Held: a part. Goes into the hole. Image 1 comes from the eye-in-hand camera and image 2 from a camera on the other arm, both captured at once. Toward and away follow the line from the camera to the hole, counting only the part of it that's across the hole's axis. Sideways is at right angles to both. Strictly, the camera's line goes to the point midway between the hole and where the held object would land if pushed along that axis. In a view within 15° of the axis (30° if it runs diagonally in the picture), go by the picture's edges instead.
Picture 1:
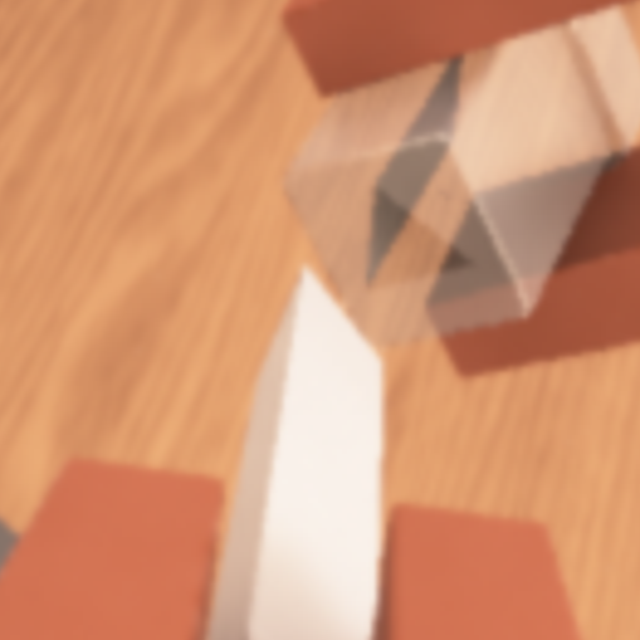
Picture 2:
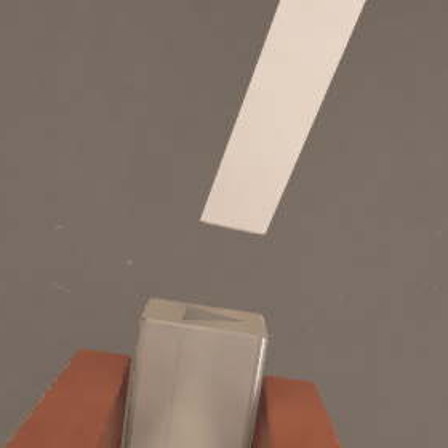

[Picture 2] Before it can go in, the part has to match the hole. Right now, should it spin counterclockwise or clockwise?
counterclockwise

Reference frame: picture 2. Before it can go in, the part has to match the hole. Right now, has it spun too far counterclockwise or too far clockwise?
clockwise

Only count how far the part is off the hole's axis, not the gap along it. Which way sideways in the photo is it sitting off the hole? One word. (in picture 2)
right

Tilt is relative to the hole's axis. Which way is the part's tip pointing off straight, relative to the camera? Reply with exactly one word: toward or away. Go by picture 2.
away

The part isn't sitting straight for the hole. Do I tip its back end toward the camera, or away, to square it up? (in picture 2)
Away

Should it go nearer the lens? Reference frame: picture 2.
Yes

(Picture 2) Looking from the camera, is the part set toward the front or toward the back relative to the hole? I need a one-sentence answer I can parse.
It is set toward the back.

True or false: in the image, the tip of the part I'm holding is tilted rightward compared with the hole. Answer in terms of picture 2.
False

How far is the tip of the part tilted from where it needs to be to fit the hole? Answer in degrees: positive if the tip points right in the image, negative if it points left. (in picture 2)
-11.3°
